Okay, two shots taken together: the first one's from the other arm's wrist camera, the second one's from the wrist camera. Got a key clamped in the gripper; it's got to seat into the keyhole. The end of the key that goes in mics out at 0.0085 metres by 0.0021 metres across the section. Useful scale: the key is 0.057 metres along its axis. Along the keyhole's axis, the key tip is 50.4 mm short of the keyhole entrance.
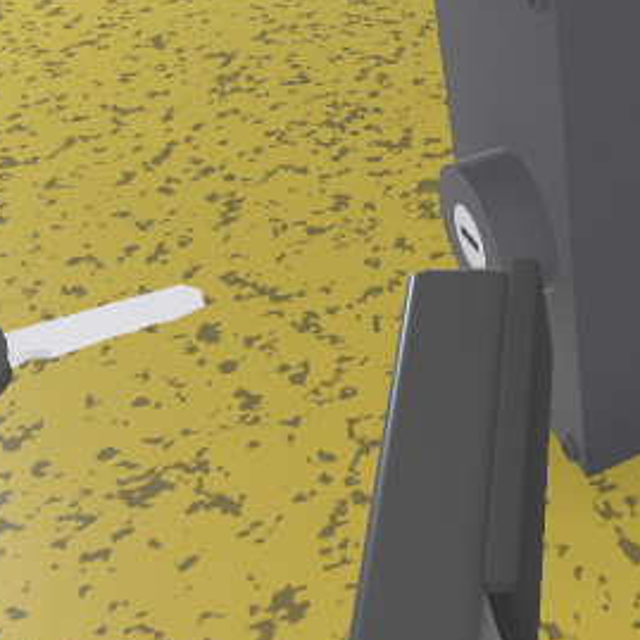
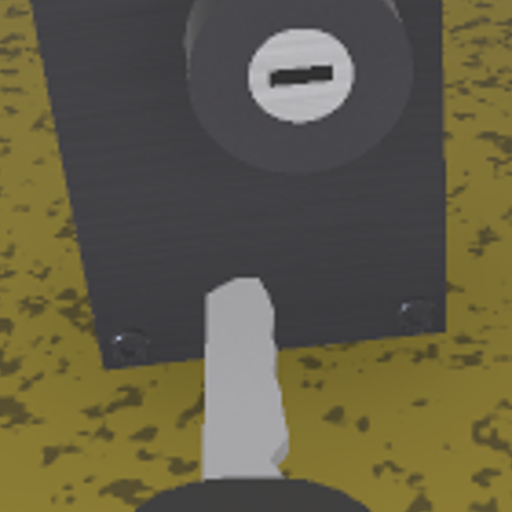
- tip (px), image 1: [202, 297]
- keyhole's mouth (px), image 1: [469, 238]
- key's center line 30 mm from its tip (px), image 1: [29, 346]
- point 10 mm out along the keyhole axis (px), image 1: [423, 254]
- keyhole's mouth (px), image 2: [301, 75]
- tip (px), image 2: [246, 287]
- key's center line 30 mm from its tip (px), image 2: [250, 467]
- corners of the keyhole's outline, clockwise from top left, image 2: [268, 71], [332, 64], [333, 80], [269, 87]
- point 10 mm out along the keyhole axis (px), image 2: [308, 107]
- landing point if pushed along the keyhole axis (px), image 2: [224, 88]
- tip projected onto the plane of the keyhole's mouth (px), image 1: [449, 216]
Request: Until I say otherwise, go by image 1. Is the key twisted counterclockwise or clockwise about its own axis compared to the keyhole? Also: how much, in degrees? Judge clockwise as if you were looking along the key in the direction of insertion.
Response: clockwise, 5°
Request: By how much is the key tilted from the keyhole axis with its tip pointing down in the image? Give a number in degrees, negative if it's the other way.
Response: 3
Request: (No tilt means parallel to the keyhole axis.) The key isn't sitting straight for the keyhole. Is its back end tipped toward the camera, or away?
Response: Away
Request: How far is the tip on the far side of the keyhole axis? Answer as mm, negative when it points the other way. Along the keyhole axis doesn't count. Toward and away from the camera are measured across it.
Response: 9.0
